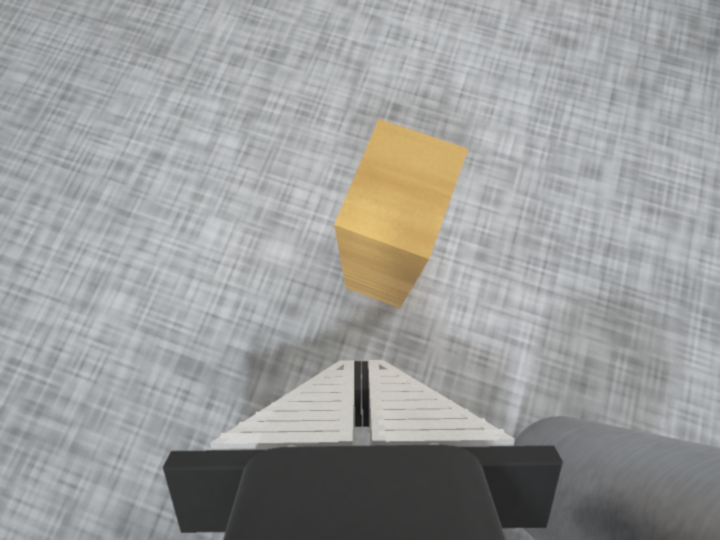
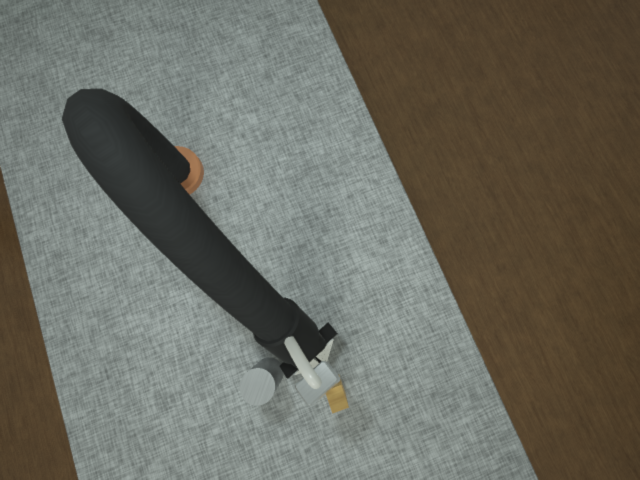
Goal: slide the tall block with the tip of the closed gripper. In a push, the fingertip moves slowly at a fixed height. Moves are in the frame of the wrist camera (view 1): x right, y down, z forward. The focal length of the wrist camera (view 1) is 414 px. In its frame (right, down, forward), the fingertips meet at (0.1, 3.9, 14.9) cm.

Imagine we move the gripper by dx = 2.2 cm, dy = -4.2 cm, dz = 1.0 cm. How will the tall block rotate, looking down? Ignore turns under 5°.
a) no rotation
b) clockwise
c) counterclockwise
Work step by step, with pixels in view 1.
The push goes from (361, 378) to (418, 262).
In view 1, it goes mostly up.
The center of mass is at (391, 235). Projected to the push's height, it's at (388, 252).
The push's line passes right of the center of mass.
Pushing up, right of the center of mass, turns it counterclockwise.
Answer: c

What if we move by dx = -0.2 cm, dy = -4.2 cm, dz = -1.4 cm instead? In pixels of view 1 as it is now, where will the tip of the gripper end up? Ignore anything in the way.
(354, 261)

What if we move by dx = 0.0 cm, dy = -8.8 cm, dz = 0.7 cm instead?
(361, 140)

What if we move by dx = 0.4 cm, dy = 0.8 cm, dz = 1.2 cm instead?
(372, 392)
